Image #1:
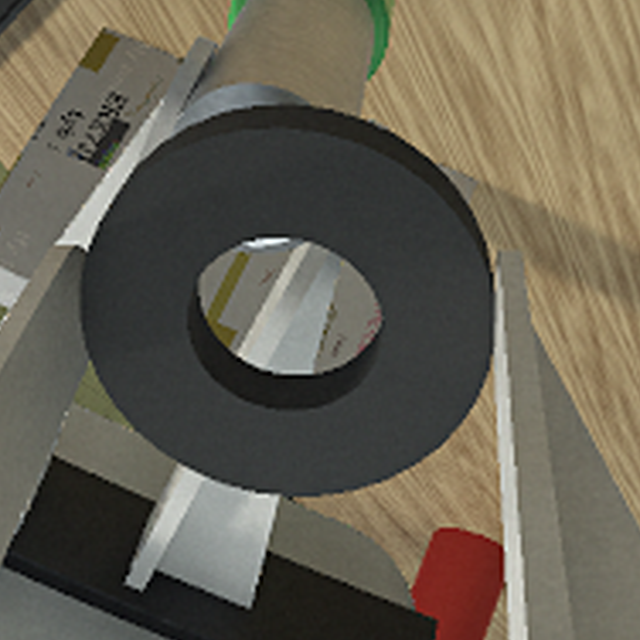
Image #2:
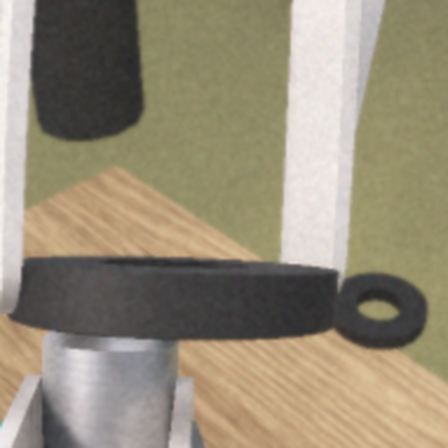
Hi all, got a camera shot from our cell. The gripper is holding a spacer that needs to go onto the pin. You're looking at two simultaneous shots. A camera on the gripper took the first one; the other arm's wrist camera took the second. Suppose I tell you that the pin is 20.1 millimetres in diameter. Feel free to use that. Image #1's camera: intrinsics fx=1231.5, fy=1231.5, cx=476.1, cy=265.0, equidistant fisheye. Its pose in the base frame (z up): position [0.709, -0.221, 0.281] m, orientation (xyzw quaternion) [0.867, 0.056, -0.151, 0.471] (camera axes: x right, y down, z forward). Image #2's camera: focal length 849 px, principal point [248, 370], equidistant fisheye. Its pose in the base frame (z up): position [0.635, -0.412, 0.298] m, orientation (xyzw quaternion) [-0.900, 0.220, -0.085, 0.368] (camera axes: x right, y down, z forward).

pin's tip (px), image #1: [252, 178]
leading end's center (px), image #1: [291, 294]
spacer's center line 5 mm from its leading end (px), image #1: [286, 317]
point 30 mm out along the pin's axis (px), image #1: [202, 320]
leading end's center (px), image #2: [171, 318]
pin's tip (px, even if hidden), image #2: [111, 326]
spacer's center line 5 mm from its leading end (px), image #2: [172, 280]
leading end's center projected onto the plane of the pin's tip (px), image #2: [170, 338]
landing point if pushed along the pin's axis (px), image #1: [294, 282]
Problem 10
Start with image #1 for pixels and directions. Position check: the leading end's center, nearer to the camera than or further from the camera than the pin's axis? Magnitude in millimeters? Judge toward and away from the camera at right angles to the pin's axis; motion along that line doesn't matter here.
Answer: 10.7 mm further
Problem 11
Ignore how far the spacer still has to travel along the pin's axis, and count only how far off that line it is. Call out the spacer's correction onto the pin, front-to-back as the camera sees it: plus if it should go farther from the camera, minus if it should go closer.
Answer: -10.7 mm
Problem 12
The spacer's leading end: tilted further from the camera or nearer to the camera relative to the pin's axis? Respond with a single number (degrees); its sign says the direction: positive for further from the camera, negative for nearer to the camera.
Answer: 1
